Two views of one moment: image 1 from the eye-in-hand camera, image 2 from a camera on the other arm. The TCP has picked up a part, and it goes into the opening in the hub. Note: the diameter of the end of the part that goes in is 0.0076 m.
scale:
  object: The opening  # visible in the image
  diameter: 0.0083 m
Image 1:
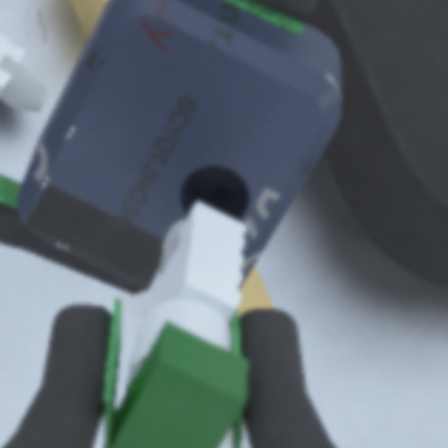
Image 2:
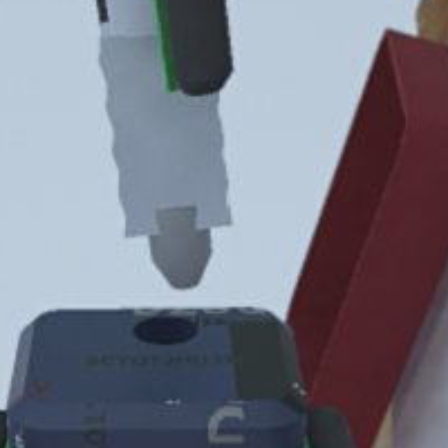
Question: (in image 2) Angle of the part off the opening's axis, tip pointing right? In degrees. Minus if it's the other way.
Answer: 6
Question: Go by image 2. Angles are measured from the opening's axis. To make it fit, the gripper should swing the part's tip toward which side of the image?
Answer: Left
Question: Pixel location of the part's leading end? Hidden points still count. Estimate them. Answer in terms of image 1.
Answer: [198, 236]
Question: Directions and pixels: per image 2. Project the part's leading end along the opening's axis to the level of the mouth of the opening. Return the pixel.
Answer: [184, 331]
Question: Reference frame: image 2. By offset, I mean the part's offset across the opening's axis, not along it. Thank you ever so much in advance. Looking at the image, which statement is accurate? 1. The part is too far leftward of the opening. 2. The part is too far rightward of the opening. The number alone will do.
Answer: 2
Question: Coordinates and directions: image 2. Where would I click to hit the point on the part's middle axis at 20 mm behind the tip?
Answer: [166, 127]
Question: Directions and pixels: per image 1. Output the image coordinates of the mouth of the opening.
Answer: [214, 197]
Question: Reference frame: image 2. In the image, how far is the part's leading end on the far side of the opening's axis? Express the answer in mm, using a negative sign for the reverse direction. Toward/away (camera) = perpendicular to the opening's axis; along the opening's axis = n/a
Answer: -0.4
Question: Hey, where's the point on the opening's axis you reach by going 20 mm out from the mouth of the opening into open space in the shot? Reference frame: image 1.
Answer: [203, 274]
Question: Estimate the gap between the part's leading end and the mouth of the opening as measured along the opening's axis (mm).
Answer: 6.7
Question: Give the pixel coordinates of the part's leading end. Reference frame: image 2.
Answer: [185, 283]
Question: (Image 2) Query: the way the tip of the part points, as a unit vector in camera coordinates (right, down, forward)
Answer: [0.13, 0.83, 0.54]
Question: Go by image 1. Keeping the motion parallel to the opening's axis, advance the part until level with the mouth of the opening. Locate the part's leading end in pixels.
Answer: [202, 212]
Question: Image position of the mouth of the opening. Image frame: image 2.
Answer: [165, 330]
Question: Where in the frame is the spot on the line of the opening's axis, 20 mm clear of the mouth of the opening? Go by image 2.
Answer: [164, 178]
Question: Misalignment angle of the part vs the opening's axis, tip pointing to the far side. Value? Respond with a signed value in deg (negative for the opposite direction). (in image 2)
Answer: 2
